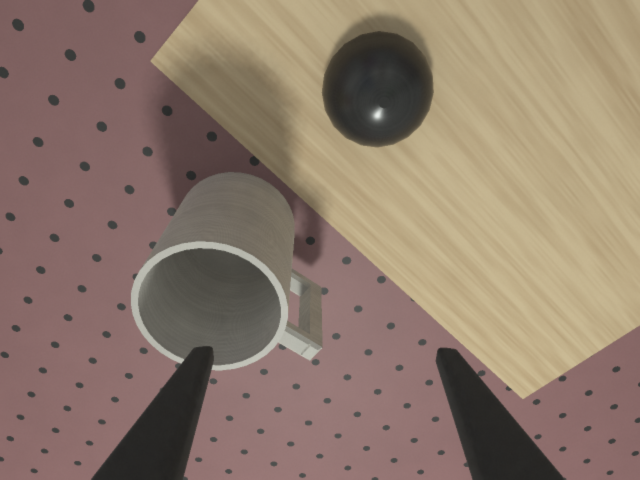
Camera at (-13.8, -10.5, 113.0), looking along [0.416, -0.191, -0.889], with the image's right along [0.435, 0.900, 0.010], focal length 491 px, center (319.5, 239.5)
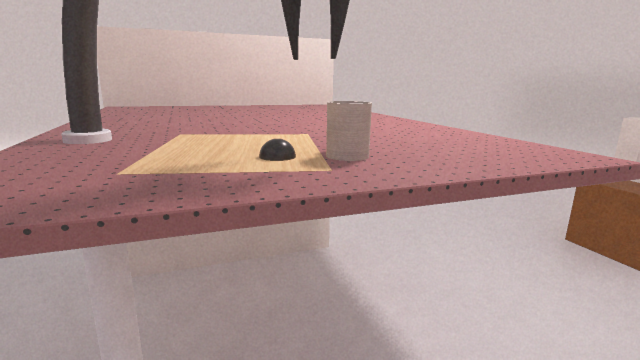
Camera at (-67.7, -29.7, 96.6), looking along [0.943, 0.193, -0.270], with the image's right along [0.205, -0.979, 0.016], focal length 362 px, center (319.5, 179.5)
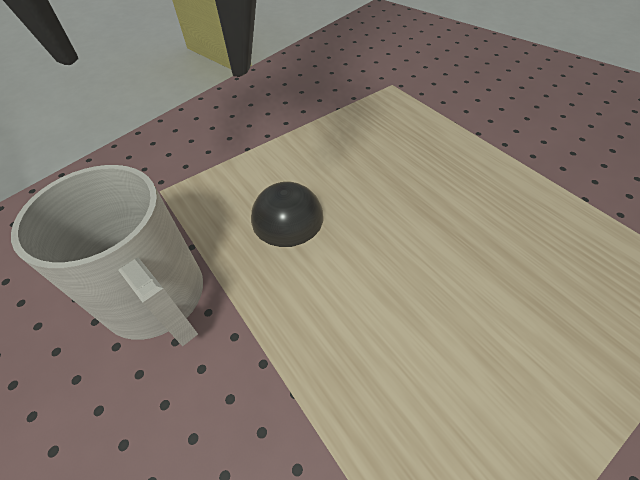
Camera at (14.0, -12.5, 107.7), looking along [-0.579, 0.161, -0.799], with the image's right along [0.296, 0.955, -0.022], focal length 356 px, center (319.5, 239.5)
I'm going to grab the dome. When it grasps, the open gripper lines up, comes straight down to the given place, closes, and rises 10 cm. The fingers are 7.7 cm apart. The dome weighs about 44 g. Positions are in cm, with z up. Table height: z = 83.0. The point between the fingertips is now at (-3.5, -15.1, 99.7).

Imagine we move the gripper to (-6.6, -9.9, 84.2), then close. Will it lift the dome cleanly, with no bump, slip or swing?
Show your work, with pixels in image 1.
Open fingertips: (311, 106) and (444, 108)
Their height above the table: 1.2 cm
Way in: clear.
The fingers overlap it by 2.1 cm from their tips.
Width at the pads: 5.9 cm
Once gripped, the pads press on it about 25° from head-on.
Weight: about 44 g
Center of mass: (379, 95), 0.7 cm horizontally from the middle of where it's gripped
The pads can hold that.
Answer: Yes

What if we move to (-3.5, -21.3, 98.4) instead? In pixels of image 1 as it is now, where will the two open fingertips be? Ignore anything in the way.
(83, 386) and (280, 387)

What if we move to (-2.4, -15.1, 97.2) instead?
(238, 330) and (431, 331)

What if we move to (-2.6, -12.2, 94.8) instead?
(304, 270) and (482, 271)

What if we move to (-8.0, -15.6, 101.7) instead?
(98, 290) and (382, 293)

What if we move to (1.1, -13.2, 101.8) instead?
(322, 468) and (548, 469)

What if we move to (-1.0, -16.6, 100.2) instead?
(212, 424) and (423, 425)

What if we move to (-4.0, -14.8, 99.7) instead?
(214, 340) and (441, 341)
